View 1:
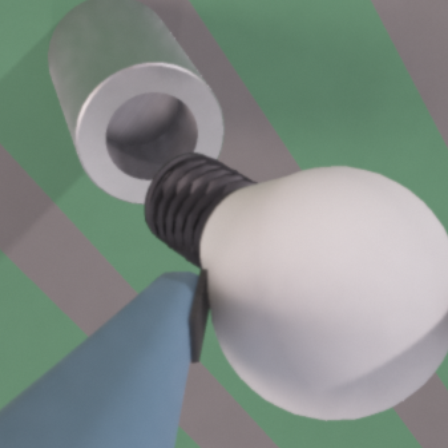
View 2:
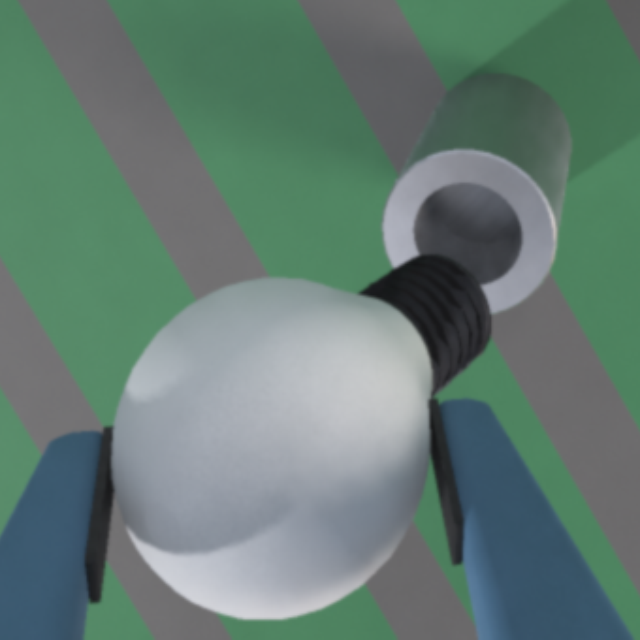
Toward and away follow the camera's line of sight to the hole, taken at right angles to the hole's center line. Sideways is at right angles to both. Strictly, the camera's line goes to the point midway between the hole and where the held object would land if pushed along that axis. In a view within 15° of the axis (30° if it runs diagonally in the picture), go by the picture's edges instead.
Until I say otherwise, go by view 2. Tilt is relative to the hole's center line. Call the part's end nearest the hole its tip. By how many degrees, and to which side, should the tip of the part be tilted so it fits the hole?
20.6° to the left
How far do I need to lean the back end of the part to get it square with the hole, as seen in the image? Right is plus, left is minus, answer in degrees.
20.6°
